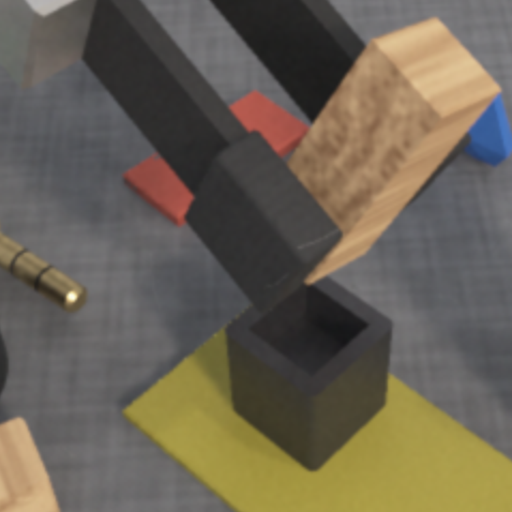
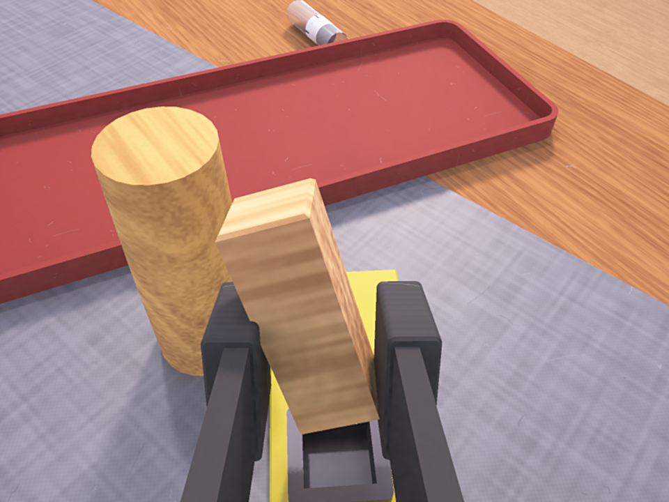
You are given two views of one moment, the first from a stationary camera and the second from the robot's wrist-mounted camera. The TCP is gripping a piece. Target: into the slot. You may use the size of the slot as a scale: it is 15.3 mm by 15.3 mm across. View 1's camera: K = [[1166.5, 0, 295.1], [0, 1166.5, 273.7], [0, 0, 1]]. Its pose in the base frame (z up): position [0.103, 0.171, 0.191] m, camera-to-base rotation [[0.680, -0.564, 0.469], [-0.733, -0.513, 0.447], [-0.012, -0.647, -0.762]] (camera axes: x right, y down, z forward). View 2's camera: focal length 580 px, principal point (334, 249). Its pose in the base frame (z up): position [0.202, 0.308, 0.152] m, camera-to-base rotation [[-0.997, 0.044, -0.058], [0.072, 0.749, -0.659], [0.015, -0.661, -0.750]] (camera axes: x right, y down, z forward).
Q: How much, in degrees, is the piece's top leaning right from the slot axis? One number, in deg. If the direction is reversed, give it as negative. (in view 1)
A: 26
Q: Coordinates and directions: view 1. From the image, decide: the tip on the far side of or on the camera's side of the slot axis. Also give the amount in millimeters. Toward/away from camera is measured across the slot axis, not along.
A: 0.0 mm
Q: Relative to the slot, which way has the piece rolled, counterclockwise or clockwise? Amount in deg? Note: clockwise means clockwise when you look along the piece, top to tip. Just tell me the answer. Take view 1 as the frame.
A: Clockwise, 3°
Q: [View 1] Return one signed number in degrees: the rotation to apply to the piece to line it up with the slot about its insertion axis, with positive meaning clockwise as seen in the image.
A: -3
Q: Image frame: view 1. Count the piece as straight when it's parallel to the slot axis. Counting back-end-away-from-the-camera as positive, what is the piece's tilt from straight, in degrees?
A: -2 degrees
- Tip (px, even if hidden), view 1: (306, 237)
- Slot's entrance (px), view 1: (309, 326)
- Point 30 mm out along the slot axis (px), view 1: (308, 210)
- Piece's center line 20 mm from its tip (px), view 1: (365, 160)
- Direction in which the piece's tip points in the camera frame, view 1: [-0.43, 0.55, 0.71]
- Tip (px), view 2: (341, 400)
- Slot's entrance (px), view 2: (337, 450)
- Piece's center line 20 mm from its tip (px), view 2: (309, 315)
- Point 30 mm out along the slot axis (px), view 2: (340, 382)
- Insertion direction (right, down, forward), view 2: [-0.01, 0.66, 0.75]
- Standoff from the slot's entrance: 23.7 mm
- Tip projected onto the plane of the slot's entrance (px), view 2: (338, 450)
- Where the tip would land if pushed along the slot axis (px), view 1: (307, 326)
